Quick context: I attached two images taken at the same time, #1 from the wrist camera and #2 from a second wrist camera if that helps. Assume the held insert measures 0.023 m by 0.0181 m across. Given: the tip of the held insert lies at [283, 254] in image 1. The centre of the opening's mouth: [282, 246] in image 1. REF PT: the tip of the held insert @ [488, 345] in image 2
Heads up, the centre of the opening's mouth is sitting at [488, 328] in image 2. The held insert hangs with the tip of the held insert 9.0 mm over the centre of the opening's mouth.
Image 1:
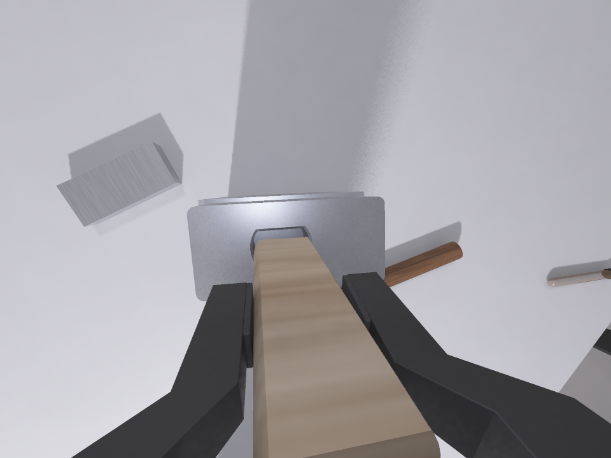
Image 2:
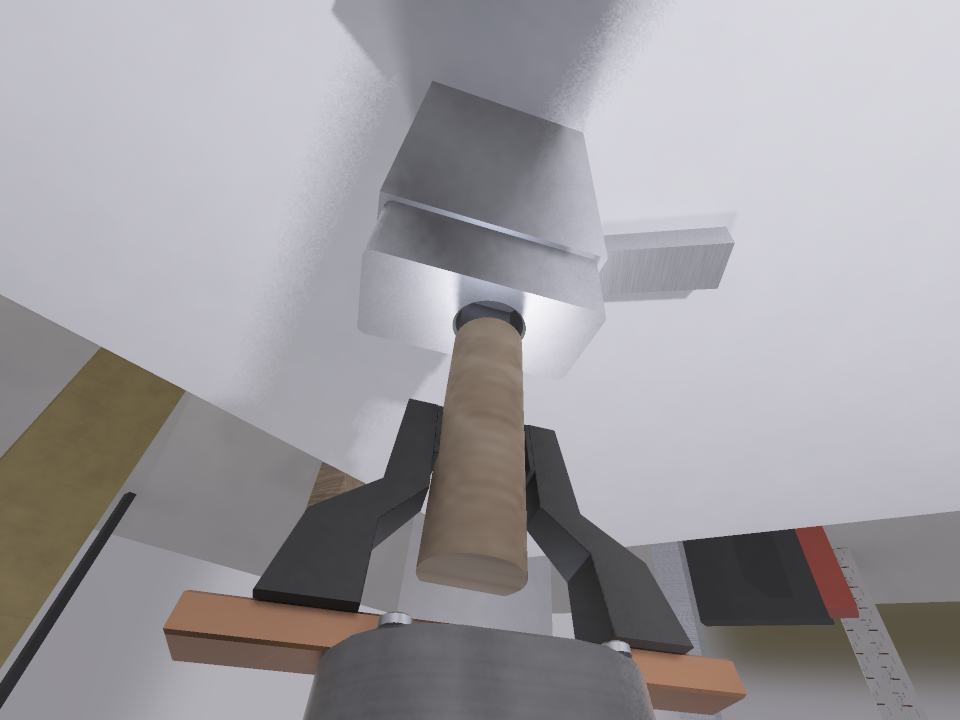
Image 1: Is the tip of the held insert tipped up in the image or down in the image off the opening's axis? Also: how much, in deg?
up, 8°

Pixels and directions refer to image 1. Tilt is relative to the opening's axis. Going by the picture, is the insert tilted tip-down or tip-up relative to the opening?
tip-up
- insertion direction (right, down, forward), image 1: [-0.16, -0.14, 0.98]
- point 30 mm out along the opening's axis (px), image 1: [289, 266]
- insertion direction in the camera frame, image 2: [0.08, -0.76, 0.64]
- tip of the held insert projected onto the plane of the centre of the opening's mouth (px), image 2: [489, 326]

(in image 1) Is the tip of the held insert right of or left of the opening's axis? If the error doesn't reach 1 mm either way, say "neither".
neither

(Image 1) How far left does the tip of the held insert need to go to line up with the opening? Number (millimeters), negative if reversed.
0.1
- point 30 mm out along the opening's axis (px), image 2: [482, 397]
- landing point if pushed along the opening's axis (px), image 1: [282, 249]

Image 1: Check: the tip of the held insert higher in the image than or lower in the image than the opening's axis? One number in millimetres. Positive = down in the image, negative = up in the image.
1.2
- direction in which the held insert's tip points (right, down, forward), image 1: [-0.18, -0.27, 0.94]

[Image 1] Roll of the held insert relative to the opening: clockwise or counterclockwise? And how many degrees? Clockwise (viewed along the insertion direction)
clockwise, 1°
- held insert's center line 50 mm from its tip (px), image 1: [309, 342]
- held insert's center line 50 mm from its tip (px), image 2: [479, 471]

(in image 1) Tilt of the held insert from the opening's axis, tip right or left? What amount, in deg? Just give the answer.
left, 1°
